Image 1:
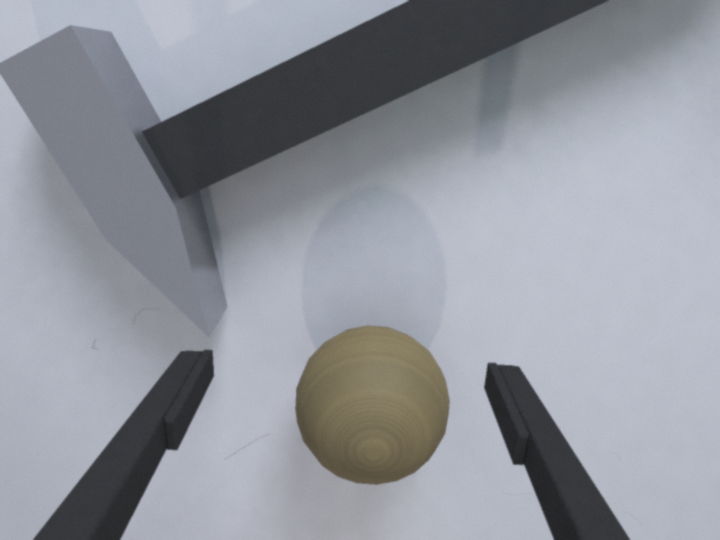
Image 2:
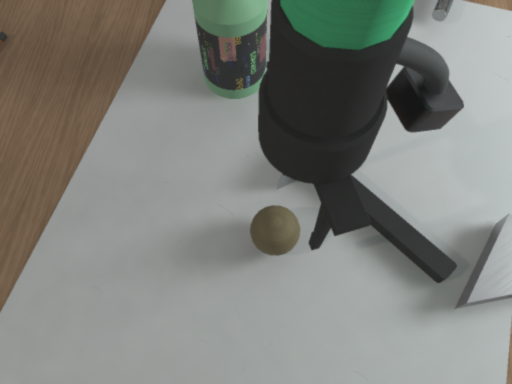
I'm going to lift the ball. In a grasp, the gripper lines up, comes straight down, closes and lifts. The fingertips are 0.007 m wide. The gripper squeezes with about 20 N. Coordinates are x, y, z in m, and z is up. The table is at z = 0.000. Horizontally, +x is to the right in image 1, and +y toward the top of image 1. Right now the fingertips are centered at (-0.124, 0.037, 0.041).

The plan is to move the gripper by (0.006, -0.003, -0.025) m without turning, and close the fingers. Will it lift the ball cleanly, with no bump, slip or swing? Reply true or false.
false

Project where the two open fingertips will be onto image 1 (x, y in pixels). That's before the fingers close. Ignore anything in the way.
(258, 325) and (485, 336)

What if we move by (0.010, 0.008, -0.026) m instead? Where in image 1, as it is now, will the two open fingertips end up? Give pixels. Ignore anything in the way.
(274, 286) and (504, 297)

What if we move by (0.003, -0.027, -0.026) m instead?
(256, 399) and (469, 408)

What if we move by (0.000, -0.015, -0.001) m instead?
(220, 413) and (479, 424)

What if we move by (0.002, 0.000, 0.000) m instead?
(223, 362) and (494, 374)

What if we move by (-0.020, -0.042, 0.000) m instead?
(152, 504) and (395, 514)

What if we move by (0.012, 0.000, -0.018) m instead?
(278, 327) and (516, 338)
